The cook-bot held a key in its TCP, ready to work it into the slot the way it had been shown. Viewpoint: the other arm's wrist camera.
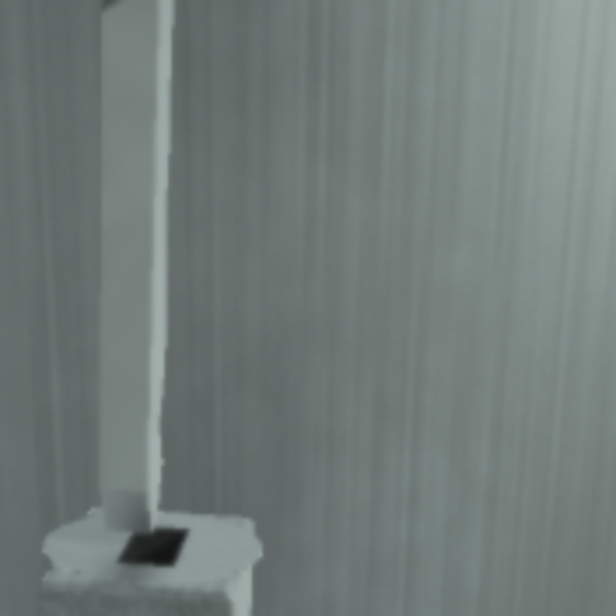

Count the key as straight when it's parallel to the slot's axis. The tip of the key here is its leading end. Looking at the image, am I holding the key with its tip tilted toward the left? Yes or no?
Yes

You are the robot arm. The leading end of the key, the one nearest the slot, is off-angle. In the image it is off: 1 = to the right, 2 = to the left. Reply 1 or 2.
2

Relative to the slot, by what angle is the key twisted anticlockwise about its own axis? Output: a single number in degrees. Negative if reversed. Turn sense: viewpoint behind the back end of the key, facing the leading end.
1

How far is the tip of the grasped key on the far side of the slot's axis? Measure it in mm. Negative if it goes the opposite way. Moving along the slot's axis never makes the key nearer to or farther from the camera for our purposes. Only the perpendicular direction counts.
-0.3

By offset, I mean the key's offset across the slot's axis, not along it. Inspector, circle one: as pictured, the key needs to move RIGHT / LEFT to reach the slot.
Right

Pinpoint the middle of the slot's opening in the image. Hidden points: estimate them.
[154, 546]

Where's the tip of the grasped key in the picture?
[131, 527]

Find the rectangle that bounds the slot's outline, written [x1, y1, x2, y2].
[115, 525, 190, 568]

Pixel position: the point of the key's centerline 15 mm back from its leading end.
[136, 240]

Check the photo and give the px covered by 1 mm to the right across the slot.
18.0

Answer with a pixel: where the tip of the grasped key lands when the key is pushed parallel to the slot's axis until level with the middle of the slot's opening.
[131, 547]

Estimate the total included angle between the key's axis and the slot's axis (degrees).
2

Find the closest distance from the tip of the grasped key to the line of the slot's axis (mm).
1.3
